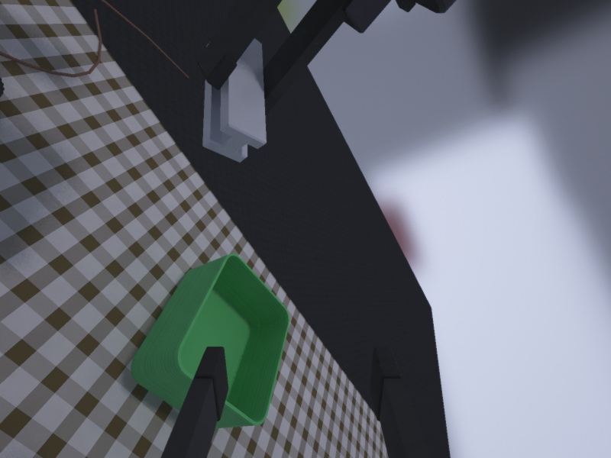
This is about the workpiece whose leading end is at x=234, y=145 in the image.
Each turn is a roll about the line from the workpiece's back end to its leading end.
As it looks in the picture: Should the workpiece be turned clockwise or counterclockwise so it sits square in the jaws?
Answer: Clockwise
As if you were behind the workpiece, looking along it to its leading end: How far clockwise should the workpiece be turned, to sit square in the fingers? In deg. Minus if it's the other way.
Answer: -6
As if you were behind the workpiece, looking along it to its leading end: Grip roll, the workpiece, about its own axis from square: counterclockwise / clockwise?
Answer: Clockwise
